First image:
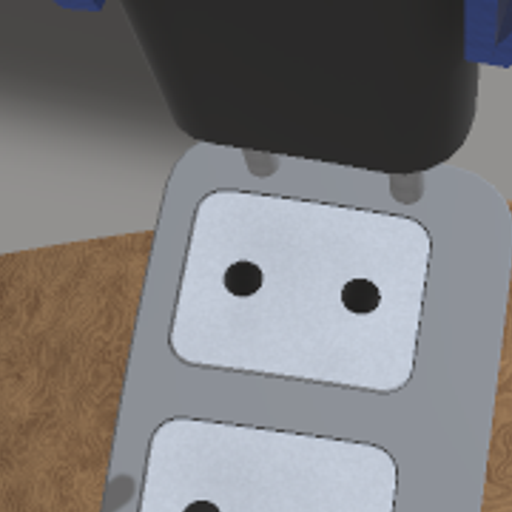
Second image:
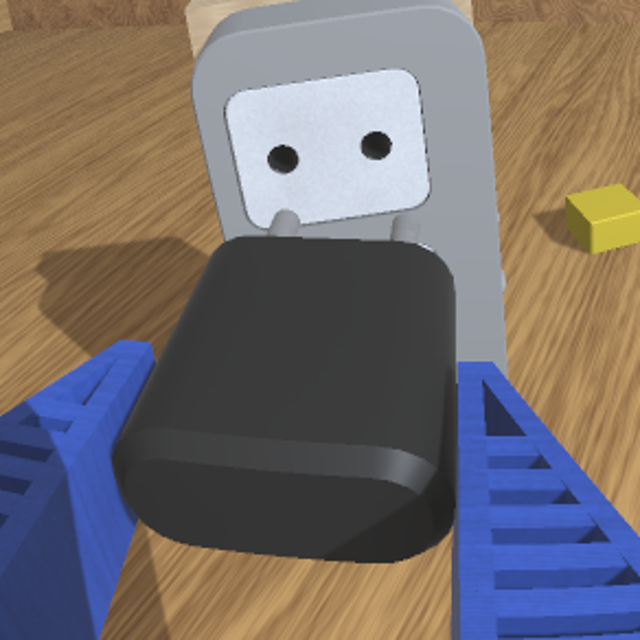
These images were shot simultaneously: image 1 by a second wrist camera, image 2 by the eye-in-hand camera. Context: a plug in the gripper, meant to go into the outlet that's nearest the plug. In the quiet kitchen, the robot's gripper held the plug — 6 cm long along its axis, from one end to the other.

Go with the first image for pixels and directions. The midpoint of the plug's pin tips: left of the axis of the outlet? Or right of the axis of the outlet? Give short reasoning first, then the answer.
Tip at (335, 177), outlet at (302, 287)
Gap along the axis ≈ 35.2 mm
Pushed straight in, it lands at (317, 274)
Its miss has a component of 13.6 px right
Scale that way ≈ 6.25 px/mm
Offset = 13.6 / 6.25 = 2.2 mm
So: right
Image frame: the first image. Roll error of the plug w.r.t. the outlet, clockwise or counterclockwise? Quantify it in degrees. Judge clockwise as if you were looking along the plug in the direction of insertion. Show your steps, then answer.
Across its tip, its midline runs from (249, 162) to (423, 194)
Matched to the outlet, that would run from (246, 171) to (425, 185)
So it's rolled about 7° clockwise
So: 7 degrees clockwise
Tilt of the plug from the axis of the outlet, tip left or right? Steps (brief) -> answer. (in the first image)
Tip at (335, 177)
30 mm back along its center line: (310, 43)
If it were straight, that would be at (359, 49)
The difference has a component of 49.9 px left
At about 9.91 px/mm, that's 49.9 / 9.91 = 5.0 mm
Its back end leans asin(5.0 / 30) = 10° that way, so its tip points right
So: right
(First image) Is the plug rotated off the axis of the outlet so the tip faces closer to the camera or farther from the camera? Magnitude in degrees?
0 degrees
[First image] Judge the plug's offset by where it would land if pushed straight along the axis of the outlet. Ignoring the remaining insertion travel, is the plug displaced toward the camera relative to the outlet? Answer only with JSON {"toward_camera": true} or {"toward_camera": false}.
{"toward_camera": false}
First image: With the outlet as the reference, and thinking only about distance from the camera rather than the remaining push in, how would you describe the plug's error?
Further from the camera than the target
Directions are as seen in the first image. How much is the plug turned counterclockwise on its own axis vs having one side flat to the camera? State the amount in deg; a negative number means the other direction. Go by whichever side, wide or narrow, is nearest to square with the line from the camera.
-25
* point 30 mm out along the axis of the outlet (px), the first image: (313, 208)
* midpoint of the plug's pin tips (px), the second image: (346, 222)
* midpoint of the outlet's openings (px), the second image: (329, 152)
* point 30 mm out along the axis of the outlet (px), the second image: (334, 222)
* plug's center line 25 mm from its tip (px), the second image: (323, 313)
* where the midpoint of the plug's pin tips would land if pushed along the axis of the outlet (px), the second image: (338, 139)
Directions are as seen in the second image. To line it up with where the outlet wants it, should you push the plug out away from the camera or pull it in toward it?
Push out
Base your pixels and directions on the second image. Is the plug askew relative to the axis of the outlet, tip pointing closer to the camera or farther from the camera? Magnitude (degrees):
0 degrees
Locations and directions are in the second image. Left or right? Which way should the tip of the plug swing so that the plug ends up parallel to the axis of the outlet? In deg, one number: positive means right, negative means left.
-10
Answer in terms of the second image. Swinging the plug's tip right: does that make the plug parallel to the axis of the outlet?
no
